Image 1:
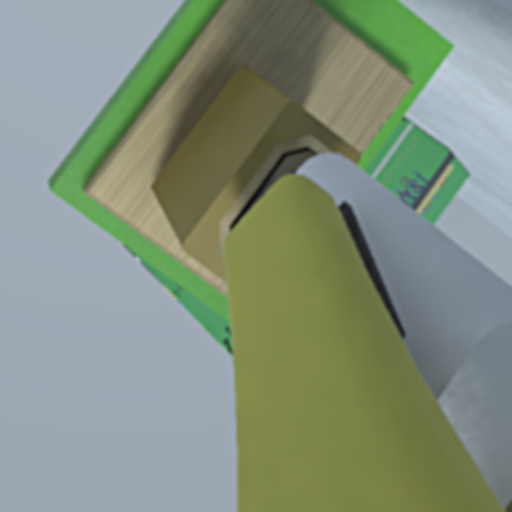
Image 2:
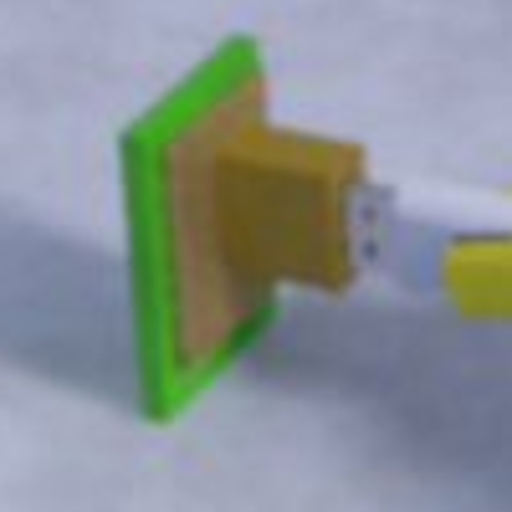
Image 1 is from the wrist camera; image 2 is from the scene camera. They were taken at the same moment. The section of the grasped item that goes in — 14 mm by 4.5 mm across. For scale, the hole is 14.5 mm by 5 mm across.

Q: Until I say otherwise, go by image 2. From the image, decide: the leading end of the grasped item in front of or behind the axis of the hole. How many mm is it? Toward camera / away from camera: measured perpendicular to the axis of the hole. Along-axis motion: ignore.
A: in front, 0.2 mm

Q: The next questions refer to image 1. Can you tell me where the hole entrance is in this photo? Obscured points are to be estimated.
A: [273, 201]

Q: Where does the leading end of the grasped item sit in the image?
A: [275, 202]

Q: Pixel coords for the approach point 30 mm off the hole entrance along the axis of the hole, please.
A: [385, 330]

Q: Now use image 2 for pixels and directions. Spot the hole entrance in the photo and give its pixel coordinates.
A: [351, 218]

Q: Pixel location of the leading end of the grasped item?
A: [351, 220]

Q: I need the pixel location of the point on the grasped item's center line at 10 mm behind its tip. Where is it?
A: [411, 232]

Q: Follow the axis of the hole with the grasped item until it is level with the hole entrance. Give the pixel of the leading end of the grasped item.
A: [350, 219]

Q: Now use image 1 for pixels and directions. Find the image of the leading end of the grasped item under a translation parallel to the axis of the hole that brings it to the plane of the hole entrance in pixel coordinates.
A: [274, 202]
